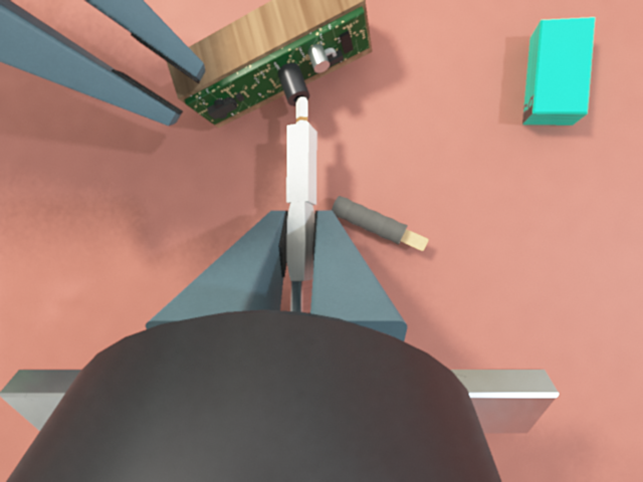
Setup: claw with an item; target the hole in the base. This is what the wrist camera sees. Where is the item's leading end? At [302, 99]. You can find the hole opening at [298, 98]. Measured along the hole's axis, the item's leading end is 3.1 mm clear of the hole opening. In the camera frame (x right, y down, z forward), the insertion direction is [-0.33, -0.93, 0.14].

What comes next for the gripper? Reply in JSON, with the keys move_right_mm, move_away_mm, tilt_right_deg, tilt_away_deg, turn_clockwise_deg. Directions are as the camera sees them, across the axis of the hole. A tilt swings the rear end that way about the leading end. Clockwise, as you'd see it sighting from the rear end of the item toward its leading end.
{"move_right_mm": -1.3, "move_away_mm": 4.0, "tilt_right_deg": 20, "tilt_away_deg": -2, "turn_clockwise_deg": 6}
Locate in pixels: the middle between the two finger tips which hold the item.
[302, 225]
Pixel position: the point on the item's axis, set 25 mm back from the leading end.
[302, 162]
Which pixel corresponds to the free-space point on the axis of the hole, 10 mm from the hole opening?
[307, 120]
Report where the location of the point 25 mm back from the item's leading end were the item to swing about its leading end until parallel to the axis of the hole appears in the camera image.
[324, 157]
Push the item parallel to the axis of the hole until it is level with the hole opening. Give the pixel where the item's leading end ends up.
[300, 92]
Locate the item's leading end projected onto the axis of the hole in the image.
[301, 105]
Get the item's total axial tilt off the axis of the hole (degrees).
20°
